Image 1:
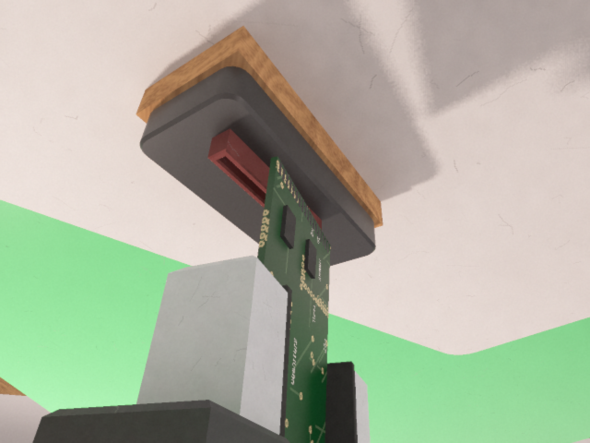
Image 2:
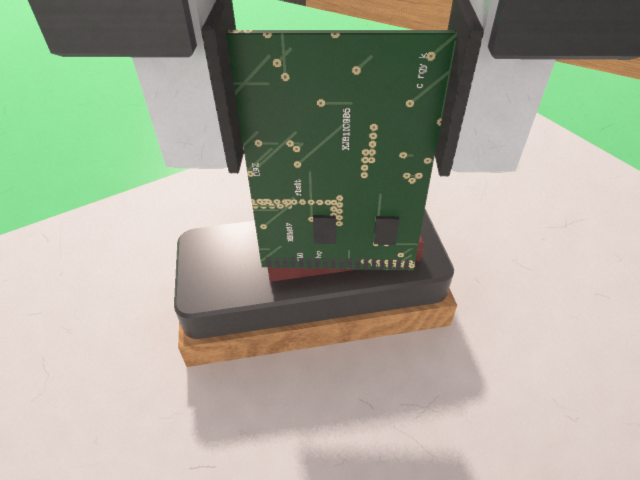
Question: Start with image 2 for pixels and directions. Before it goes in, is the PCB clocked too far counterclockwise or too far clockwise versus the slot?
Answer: clockwise
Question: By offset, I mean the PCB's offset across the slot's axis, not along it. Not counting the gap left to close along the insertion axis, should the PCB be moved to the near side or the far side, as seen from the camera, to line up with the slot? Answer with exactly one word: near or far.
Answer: far
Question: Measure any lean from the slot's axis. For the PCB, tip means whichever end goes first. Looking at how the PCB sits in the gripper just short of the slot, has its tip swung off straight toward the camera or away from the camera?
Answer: Its tip has swung 2° toward the camera.
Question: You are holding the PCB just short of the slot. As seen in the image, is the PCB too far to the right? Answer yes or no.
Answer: No
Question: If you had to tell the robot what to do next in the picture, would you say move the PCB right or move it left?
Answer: I'd say move it right.
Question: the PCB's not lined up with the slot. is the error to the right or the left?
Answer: to the left
